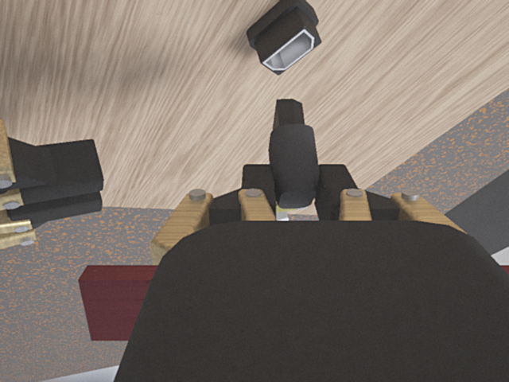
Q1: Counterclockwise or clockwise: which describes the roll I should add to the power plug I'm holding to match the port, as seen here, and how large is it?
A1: Clockwise, 48°.

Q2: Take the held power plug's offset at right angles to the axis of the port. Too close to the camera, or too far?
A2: Too close.

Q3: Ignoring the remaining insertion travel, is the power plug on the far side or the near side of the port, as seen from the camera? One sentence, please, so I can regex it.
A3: It is on the near side.

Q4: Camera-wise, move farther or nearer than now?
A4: Farther

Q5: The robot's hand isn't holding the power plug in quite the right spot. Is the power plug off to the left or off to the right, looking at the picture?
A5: It's off to the left.

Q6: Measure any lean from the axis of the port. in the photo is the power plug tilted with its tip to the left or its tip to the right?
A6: right

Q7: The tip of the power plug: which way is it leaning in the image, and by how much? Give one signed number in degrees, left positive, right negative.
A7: -10°

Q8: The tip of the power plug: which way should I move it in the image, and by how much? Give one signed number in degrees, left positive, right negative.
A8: 10°

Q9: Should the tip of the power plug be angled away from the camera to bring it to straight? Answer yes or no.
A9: yes

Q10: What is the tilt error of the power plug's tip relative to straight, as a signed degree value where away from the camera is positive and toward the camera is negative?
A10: -2°
